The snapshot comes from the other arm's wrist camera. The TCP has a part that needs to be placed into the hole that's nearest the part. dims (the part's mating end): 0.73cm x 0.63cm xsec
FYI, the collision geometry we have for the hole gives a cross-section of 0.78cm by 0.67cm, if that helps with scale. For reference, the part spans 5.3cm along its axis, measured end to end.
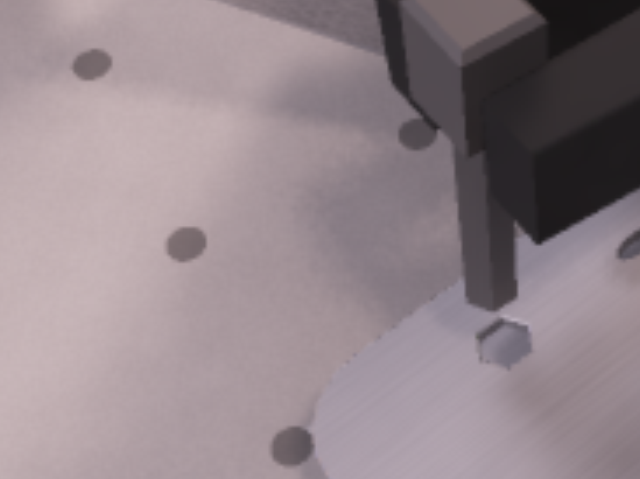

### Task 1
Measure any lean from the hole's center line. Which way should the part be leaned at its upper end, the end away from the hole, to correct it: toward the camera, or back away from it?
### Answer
Toward the camera
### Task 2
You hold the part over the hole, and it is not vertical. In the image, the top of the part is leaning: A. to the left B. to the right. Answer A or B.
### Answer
B
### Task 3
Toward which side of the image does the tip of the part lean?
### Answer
Left
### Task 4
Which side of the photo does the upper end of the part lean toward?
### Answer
The right.
